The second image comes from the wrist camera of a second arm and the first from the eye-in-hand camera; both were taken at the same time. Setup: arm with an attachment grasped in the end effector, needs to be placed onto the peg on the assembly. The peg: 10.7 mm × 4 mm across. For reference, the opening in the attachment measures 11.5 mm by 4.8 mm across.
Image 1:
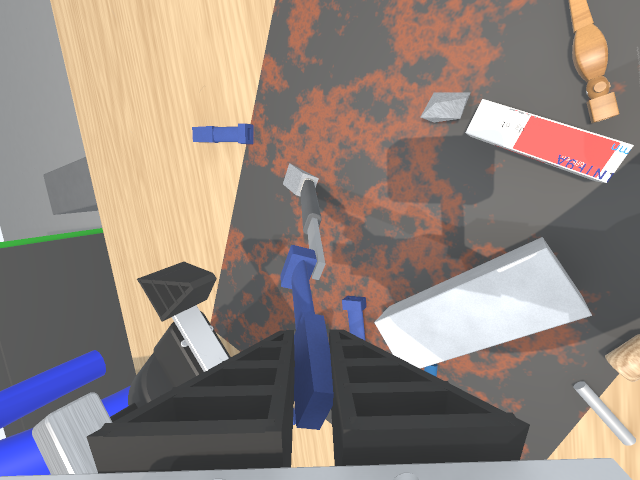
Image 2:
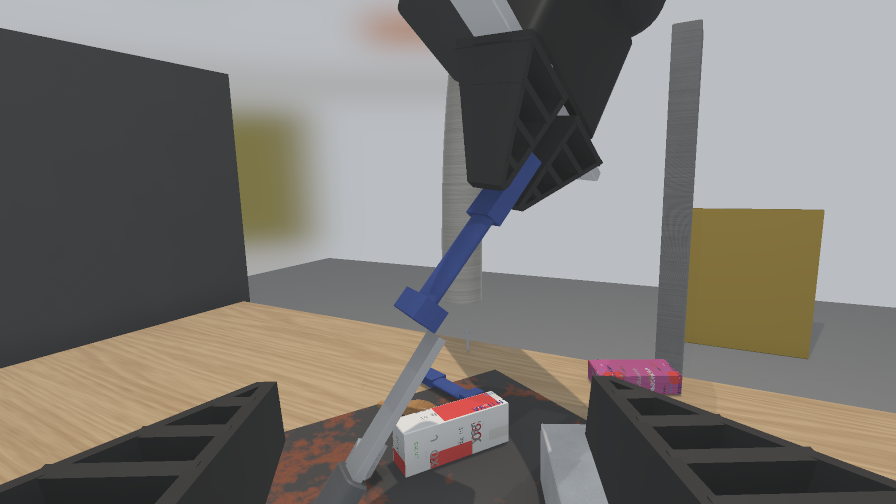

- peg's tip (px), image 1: [318, 271]
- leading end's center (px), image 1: [297, 263]
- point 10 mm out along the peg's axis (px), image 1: [320, 281]
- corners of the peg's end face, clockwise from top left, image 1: [318, 261], [325, 263], [318, 280], [311, 278]
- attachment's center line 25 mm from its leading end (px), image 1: [301, 292]
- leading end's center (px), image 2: [413, 319]
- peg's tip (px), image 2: [436, 335]
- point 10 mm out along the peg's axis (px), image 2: [449, 313]
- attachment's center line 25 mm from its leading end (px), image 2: [449, 267]
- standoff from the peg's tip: 1 mm
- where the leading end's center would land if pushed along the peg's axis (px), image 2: [412, 320]
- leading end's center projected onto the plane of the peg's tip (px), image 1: [297, 262]
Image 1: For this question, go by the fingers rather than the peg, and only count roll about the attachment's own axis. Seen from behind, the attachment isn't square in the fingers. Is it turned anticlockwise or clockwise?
clockwise
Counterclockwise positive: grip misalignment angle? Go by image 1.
-19°
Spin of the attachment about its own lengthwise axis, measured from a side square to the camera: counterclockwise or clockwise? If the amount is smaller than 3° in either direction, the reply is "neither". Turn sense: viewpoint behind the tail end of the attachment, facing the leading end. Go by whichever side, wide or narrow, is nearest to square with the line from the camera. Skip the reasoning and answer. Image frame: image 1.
clockwise
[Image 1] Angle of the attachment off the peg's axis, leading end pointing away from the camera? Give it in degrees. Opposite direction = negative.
-1
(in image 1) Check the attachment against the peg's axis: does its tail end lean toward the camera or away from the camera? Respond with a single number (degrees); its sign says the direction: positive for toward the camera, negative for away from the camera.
-1
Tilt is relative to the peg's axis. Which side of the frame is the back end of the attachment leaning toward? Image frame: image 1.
Right
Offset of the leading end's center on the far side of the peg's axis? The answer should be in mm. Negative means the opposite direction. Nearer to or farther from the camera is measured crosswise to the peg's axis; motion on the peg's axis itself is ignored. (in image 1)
-6
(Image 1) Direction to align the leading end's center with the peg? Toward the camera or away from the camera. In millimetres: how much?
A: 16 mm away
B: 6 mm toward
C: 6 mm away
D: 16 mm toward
C
